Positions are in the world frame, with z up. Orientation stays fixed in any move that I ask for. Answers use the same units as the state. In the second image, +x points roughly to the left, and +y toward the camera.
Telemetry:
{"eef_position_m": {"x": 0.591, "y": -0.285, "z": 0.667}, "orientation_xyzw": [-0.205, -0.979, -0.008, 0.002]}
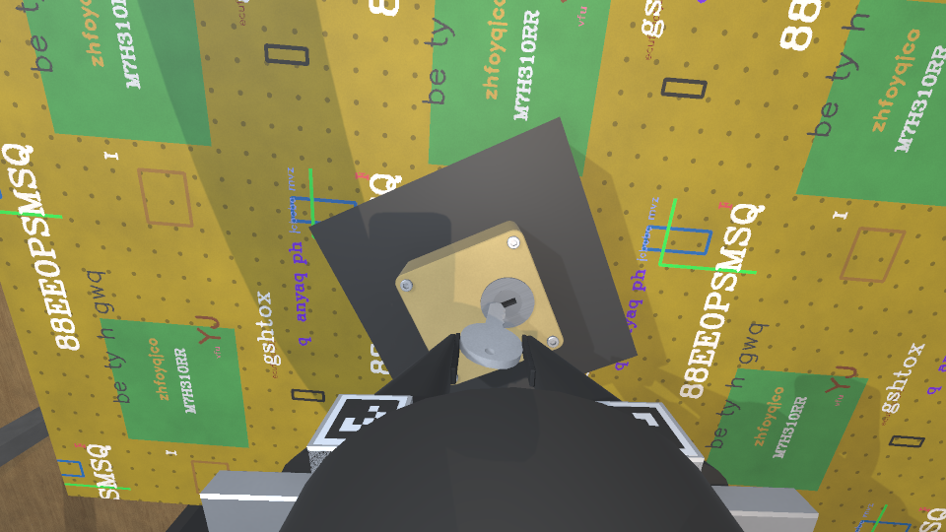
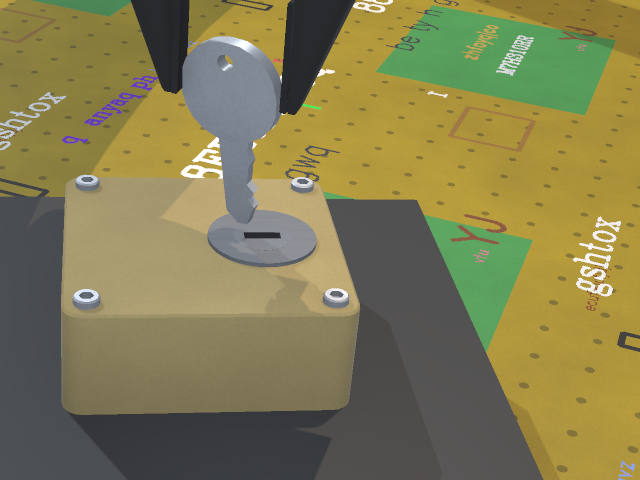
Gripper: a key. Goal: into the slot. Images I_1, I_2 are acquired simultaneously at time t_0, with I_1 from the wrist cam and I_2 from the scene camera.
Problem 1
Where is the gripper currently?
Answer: {"x": 0.591, "y": -0.285, "z": 0.667}
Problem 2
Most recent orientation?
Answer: [-0.205, -0.979, -0.008, 0.002]
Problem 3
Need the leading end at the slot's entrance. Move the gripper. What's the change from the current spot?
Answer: {"x": -0.004, "y": 0.002, "z": -0.003}
